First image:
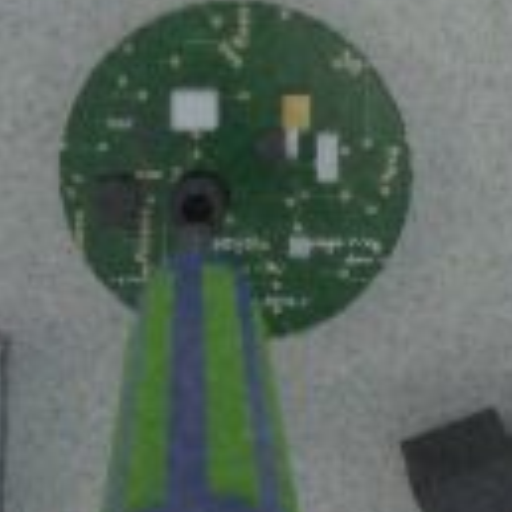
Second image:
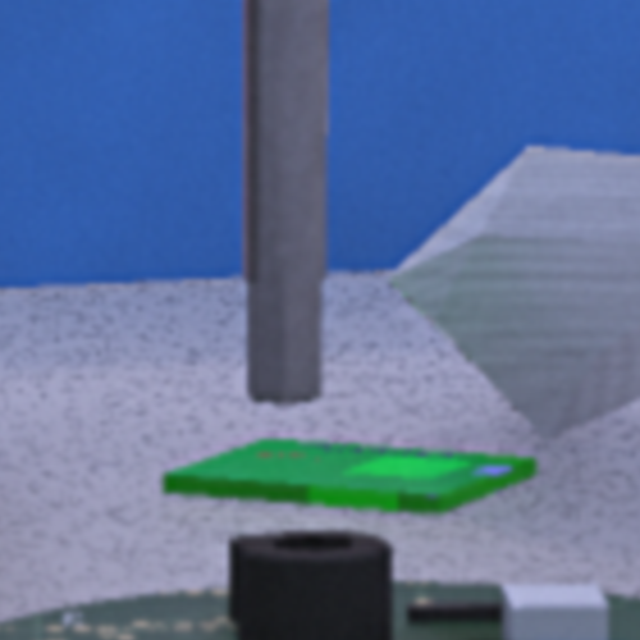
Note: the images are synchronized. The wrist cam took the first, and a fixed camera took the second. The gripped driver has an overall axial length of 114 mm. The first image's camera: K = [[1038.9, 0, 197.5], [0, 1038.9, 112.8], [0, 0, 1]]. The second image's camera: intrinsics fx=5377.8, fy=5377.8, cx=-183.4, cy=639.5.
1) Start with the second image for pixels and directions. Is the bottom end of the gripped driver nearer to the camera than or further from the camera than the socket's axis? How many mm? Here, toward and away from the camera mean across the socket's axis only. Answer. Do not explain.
0.7 mm nearer
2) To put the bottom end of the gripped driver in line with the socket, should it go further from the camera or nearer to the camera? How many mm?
0.7 mm further
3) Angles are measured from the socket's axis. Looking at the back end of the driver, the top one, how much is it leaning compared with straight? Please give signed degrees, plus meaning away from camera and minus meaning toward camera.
-5°
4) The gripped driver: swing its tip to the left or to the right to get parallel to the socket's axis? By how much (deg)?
1° right
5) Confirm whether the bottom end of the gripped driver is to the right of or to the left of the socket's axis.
Left
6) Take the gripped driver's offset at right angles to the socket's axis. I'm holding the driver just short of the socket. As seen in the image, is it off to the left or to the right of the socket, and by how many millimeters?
To the left, 2.4 mm
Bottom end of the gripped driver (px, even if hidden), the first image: (195, 238)
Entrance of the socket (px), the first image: (197, 208)
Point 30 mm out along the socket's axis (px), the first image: (184, 255)
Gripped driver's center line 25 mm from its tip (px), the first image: (195, 281)
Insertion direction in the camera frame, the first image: [0.08, -0.19, 0.98]
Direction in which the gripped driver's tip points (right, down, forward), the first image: [-0.01, -0.19, 0.98]
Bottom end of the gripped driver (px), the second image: (283, 396)
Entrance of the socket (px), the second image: (313, 543)
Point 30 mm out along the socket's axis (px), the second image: (311, 182)
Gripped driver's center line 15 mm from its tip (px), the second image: (284, 217)
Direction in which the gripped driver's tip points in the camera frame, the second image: [0.02, 0.96, 0.29]
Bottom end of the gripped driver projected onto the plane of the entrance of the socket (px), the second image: (285, 545)
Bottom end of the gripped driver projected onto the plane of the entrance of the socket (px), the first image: (199, 219)
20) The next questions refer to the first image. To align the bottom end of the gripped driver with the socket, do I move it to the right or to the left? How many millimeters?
1.1 mm left
